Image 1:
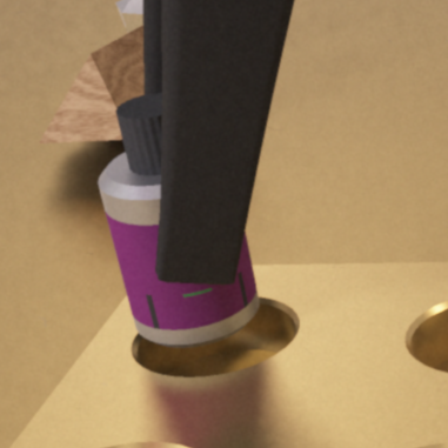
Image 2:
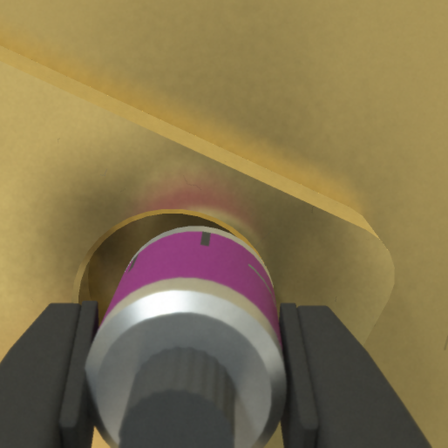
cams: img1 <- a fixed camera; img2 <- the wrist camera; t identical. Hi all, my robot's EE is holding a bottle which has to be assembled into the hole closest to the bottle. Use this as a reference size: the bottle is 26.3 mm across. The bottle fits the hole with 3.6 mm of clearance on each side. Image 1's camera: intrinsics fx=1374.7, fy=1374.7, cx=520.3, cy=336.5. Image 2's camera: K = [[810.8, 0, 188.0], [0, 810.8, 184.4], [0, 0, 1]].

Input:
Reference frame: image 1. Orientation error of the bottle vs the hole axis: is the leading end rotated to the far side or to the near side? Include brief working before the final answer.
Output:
Leading end at [199, 319]
30 mm back along its center line: [170, 193]
If it were straight, that would be at [172, 190]
The difference has a component of 2.2 px to the near side
At about 1.8 px/mm, that's 2.2 / 1.8 = 1.2 mm
Its tail end leans asin(1.2 / 30) = 2° that way, so its leading end points to the far side
So: Far side
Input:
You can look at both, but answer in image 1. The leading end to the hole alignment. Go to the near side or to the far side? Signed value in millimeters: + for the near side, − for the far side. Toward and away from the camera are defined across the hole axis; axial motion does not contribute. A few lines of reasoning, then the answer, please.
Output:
Image 1: leading end at [199, 319], hole at [216, 334]
Image 2: leading end at [197, 297], hole at [172, 307]
Let g be the gap along the axis, d the offset away from image 1's camera, and s the offset to the right in image 1
s ≈ -2.8 mm
In image 1 it looks 3.7 mm out along the axis: 0.89 g + 0.46 d = 3.7
In image 2 it looks 4.0 mm across the axis (right is positive): 1.0 d + 0.06 s = 4.0
Solving: g = 2.0 mm, d = 4.2 mm
So: 4.2
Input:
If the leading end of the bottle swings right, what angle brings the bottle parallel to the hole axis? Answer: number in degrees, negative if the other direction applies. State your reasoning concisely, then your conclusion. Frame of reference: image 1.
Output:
Leading end at [199, 319]
30 mm back along its center line: [170, 193]
If it were straight, that would be at [172, 190]
The difference has a component of 3.0 px left
At about 5.06 px/mm, that's 3.0 / 5.06 = 0.6 mm
Its tail end leans asin(0.6 / 30) = 1° that way, so its leading end points right
So: -1
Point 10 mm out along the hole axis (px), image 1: [207, 292]
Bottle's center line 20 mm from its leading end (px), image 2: [190, 342]
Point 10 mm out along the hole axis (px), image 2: [170, 329]
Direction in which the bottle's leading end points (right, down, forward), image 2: [0.06, -0.20, 0.98]
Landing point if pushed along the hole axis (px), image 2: [197, 293]
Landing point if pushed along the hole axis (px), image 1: [201, 328]
